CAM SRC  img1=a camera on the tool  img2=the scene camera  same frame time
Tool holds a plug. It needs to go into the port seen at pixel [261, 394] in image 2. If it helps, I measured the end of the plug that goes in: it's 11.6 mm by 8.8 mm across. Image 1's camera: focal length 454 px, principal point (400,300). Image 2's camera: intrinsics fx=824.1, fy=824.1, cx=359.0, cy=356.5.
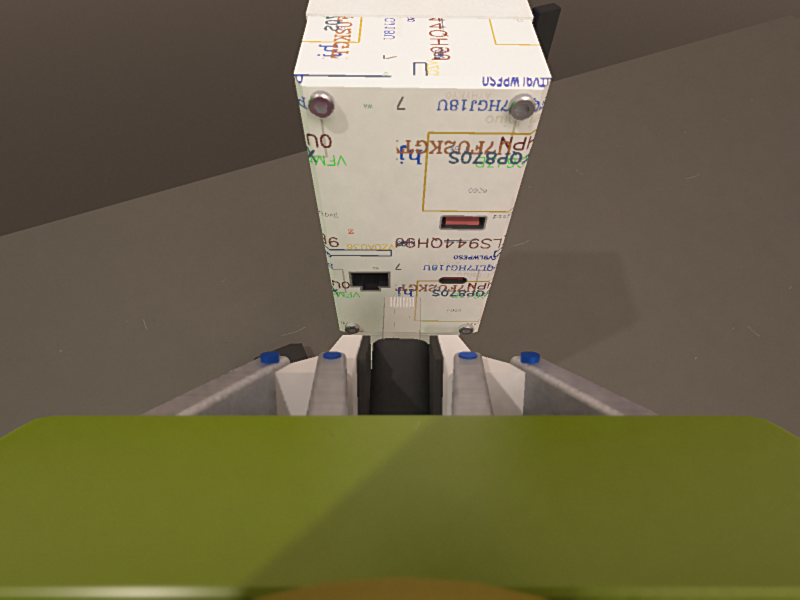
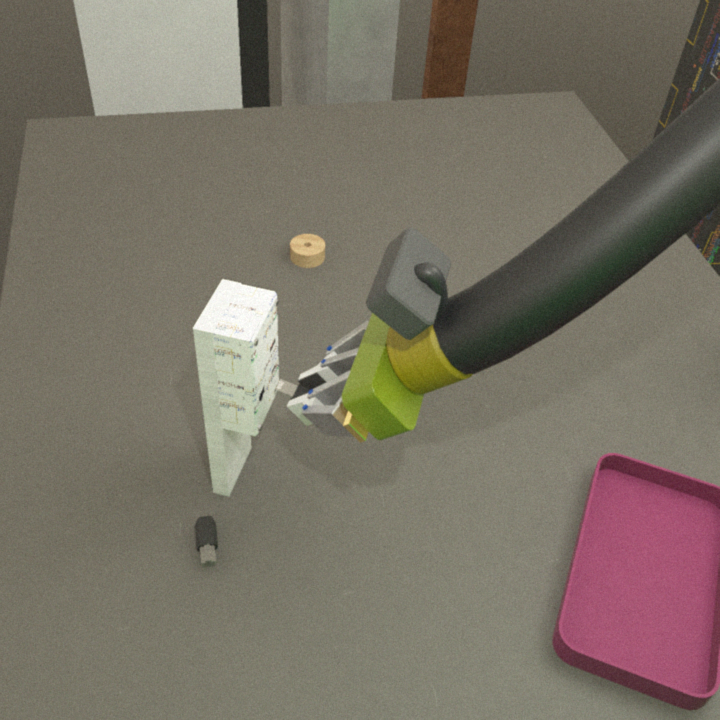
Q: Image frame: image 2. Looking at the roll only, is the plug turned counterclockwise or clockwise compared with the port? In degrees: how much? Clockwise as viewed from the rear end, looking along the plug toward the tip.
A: Counterclockwise, 1 deg

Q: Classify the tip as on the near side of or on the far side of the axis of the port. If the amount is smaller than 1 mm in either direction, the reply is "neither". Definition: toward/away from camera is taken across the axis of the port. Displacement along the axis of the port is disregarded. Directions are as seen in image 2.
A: Far side

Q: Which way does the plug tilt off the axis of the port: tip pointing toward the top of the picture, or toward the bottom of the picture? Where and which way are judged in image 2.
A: Up

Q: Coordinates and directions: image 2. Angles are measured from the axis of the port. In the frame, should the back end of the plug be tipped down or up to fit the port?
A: up

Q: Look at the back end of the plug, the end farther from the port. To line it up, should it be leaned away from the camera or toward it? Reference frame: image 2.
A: Toward it

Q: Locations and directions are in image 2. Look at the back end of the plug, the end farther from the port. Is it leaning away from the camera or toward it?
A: Away
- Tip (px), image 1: (402,300)
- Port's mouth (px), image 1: (370,279)
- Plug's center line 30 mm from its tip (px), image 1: (399,392)
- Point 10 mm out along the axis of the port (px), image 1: (368,304)
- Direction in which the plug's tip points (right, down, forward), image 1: [0.03, -0.91, 0.42]
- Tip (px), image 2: (276,386)
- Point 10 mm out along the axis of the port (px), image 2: (273,397)
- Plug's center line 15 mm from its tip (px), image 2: (294,393)
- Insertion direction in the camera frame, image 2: [-0.97, -0.22, 0.14]
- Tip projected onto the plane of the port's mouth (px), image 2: (266,384)
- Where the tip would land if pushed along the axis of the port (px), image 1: (402,279)
